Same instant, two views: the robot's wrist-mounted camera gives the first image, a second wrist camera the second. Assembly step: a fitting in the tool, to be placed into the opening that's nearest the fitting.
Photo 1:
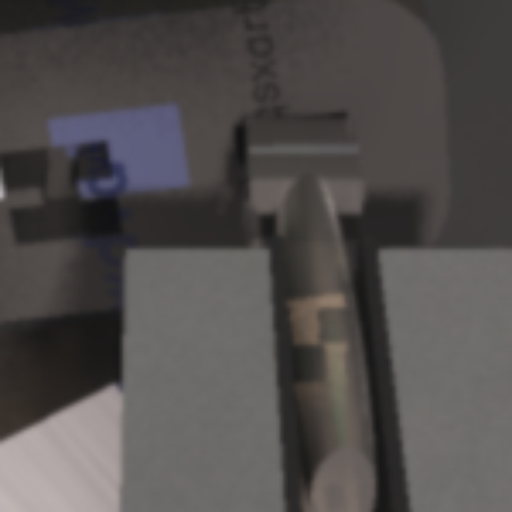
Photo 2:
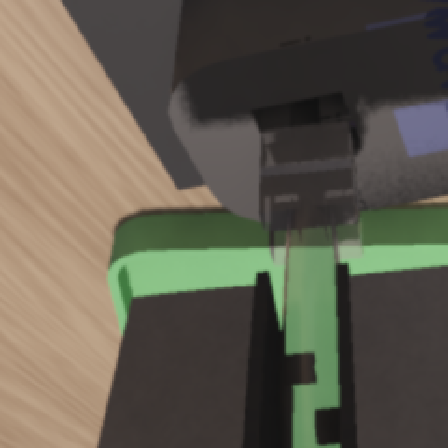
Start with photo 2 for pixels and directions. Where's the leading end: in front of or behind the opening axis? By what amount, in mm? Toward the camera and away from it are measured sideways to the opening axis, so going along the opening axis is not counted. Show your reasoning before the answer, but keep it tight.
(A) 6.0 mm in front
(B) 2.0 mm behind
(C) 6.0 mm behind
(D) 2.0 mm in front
Photo 2: leading end at [310, 151], opening at [307, 130]
Photo 1: leading end at [296, 160], opening at [295, 167]
Let g be the gap along the axis, d the offset away from photo 2's camera, and s the offset to the right in photo 2
s ≈ 0.3 mm
In photo 2 it looks 2.7 mm out along the axis: 0.79 g + 0.61 d = 2.7
In photo 1 it looks -0.7 mm out along the axis: 0.52 g - 0.82 d - 0.23 s = -0.7
Solving: g = 1.9 mm, d = 2.0 mm
=> B

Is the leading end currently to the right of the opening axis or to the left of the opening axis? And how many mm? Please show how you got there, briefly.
Leading end at [310, 151], opening at [307, 130]
Gap along the axis ≈ 1.9 mm
Pushed straight in, it lands at [310, 140]
Its miss has a component of 2.4 px to the right
Scale that way ≈ 7.61 px/mm
Offset = 2.4 / 7.61 = 0.3 mm
=> Right, 0.3 mm

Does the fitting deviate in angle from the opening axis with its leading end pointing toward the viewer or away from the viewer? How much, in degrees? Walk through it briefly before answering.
If it were straight, the fitting would be seen about 53° from end-on
It's seen about 51° from end-on
Its tail end leans 53 - 51 = 2° toward the viewer, so its leading end points away from the viewer
=> Away, 2°

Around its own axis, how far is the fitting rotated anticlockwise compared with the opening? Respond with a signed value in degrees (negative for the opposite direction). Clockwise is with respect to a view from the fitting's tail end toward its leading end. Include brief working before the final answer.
Across its leading end, its midline runs from [270, 155] to [350, 147]
Matched to the opening, that would run from [272, 159] to [349, 144]
So it's rolled about 8° clockwise
=> -8

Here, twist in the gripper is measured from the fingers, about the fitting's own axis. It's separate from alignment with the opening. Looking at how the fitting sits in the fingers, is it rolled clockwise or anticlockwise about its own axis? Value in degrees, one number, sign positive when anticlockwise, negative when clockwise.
0

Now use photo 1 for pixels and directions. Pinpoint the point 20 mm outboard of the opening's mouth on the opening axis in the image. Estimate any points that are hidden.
[309, 271]

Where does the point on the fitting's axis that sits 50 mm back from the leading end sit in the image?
[342, 490]

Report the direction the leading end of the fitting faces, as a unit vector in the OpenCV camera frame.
[-0.01, -0.55, 0.83]

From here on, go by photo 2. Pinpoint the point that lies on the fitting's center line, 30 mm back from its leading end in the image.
[315, 387]

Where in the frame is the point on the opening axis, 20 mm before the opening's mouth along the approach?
[311, 274]

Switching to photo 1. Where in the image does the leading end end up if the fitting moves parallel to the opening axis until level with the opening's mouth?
[295, 151]
